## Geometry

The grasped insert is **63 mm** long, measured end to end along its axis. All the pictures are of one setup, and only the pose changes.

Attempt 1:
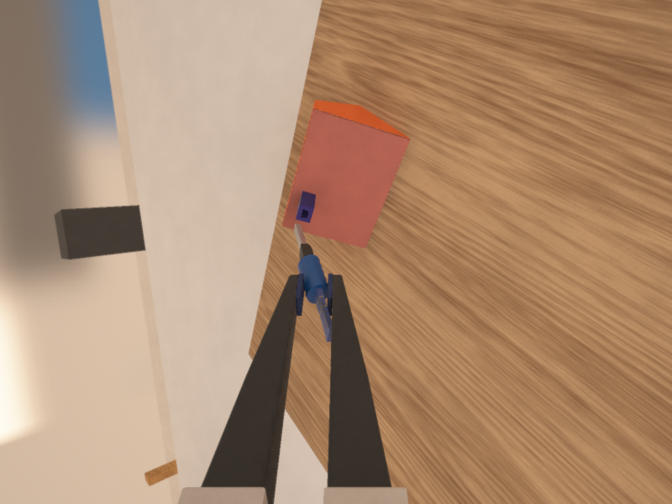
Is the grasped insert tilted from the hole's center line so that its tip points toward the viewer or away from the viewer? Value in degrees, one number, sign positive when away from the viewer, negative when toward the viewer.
-5
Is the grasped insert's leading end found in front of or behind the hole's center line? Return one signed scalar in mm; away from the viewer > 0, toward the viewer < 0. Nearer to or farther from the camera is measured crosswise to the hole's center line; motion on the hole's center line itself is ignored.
-2
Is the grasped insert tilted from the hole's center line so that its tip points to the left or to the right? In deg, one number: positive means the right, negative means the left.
-17
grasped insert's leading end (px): x=297, y=227
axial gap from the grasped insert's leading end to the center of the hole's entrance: 17 mm

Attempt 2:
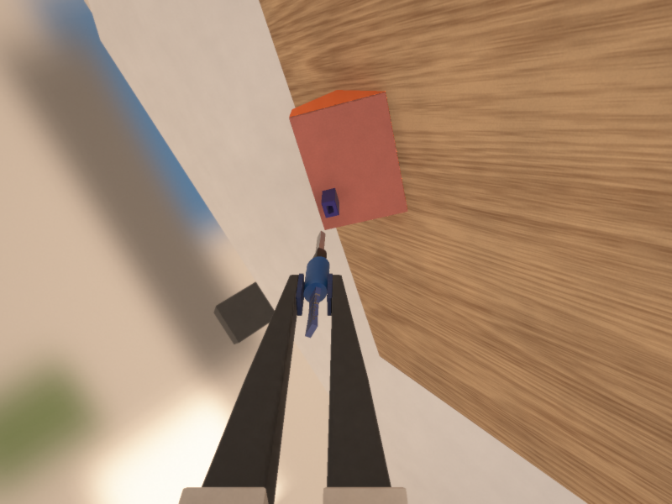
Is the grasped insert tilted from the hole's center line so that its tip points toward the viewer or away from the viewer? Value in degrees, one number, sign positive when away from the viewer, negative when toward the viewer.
-1
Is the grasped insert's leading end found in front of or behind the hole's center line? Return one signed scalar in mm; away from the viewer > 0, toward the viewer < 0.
1
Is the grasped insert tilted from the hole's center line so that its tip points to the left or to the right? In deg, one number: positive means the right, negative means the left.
1
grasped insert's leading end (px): x=321, y=235
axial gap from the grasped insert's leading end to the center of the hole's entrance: 24 mm
